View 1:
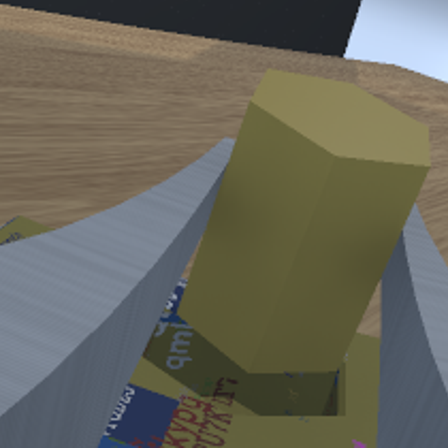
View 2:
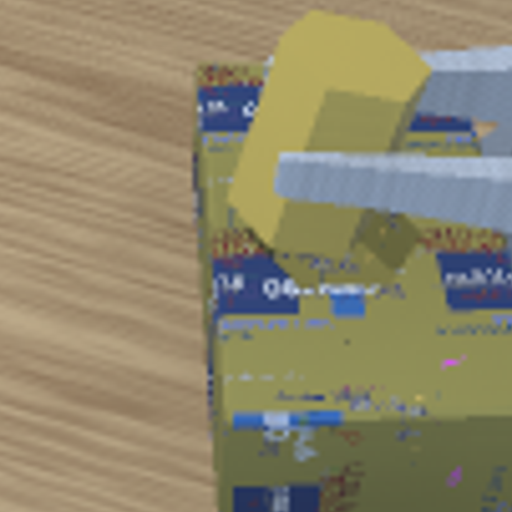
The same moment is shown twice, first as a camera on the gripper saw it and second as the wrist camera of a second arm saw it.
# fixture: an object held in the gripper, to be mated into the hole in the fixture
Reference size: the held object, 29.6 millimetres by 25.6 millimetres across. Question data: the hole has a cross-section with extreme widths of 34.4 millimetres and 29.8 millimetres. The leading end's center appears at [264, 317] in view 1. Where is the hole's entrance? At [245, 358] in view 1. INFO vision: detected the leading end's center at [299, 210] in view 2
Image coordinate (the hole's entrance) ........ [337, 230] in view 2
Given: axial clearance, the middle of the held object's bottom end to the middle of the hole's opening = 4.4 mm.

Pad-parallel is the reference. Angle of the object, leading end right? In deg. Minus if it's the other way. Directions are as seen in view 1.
-2.8
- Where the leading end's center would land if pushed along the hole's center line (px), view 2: [297, 227]
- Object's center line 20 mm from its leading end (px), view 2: [329, 130]
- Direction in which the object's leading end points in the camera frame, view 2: [-0.29, 0.77, 0.57]
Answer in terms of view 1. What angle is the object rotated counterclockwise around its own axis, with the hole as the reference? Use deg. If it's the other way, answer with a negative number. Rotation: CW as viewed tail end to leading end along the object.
0.0
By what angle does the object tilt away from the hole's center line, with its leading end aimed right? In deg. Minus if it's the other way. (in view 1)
-3.0
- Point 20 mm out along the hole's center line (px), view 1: [282, 242]
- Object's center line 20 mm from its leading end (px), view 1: [304, 216]
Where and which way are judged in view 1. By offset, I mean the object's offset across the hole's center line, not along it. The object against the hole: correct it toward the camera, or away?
toward the camera
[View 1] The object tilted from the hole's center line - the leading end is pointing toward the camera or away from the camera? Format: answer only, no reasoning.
Away
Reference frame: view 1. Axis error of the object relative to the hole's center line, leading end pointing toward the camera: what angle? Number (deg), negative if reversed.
-12.3
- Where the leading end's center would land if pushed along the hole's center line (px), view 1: [256, 340]
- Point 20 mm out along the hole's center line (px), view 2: [346, 152]
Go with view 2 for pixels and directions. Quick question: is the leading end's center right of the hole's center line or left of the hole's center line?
Left
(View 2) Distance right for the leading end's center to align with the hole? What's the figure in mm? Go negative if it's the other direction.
7.7
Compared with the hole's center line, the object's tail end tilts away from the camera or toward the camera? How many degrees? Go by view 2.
Away, 5.0°
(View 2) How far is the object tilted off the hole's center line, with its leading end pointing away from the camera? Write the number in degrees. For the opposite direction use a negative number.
-5.0
